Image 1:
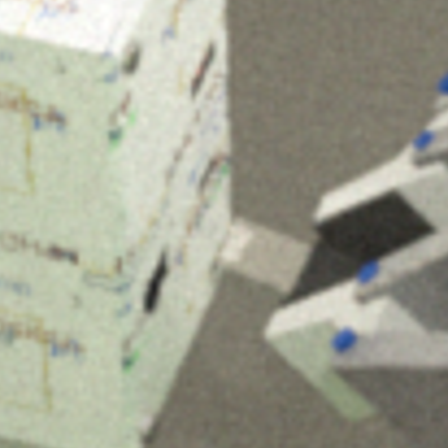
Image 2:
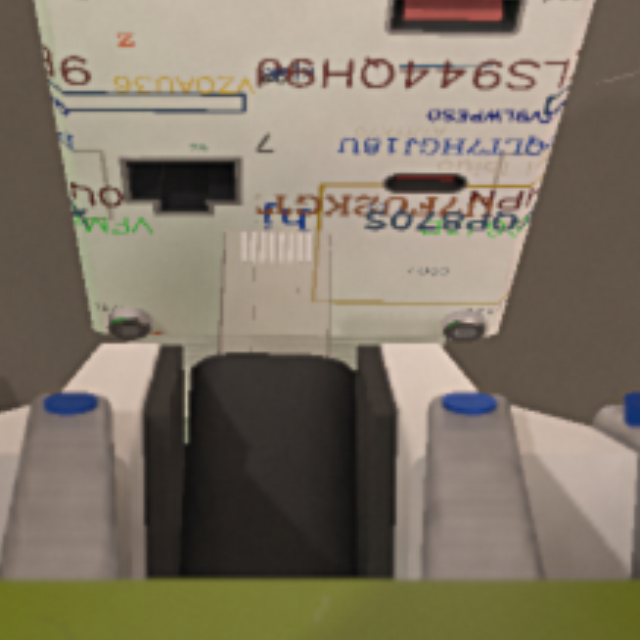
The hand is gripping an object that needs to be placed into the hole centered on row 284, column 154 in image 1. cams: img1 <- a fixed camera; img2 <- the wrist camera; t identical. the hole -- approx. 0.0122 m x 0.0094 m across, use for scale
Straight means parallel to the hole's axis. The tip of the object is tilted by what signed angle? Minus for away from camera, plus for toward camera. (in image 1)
+7.3°

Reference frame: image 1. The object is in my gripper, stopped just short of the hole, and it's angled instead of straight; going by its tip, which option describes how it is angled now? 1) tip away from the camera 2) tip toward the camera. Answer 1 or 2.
2

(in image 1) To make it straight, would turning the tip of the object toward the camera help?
No

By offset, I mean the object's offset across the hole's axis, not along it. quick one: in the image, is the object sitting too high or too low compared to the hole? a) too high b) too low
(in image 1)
a

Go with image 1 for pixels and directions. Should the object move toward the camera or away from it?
toward

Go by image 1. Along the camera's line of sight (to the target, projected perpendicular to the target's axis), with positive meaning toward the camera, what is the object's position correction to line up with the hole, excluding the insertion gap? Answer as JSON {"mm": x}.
{"mm": 6.8}

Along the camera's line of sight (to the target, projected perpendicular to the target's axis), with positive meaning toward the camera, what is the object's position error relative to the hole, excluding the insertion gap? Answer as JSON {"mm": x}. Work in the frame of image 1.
{"mm": -6.8}

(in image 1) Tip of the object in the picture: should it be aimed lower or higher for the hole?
lower

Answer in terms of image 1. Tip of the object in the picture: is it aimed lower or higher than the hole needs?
higher
